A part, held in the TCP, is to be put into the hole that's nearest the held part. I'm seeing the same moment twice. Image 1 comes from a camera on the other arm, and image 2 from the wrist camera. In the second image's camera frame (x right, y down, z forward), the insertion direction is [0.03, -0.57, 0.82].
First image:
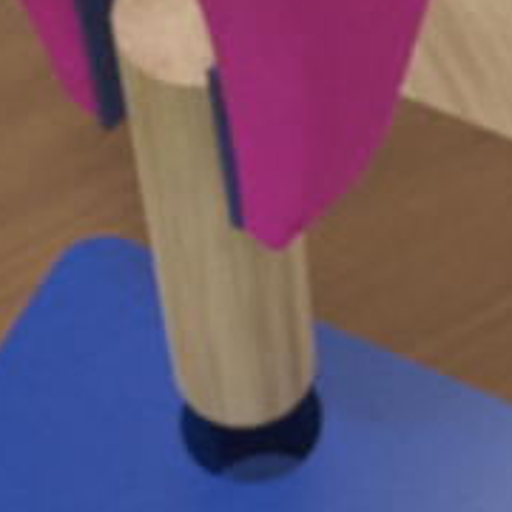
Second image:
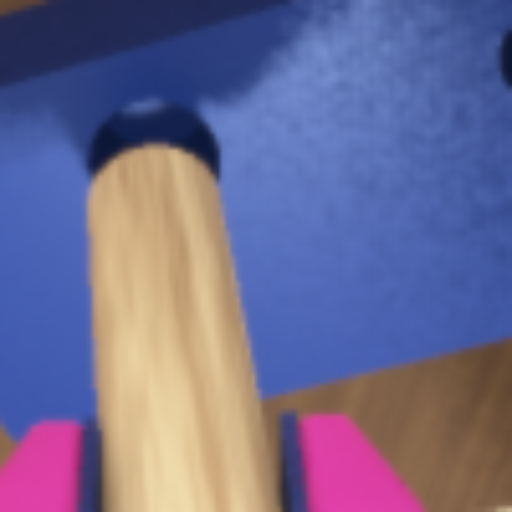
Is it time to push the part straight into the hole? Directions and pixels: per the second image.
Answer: Not yet. Tilt the part's back end 3 degrees left, pivoting on its tip. Then slide it straight in.
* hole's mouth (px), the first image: [251, 419]
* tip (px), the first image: [243, 361]
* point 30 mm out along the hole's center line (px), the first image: [227, 275]
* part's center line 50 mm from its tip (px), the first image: [212, 118]
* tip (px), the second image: [153, 207]
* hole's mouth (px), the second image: [154, 163]
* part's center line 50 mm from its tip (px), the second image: [186, 476]
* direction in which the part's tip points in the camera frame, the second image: [-0.03, -0.59, 0.81]
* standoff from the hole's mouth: 12 mm
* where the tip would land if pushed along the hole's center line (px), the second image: [154, 161]
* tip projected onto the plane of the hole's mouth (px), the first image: [253, 417]
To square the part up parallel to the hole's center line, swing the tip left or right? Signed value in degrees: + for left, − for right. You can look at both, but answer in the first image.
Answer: -1
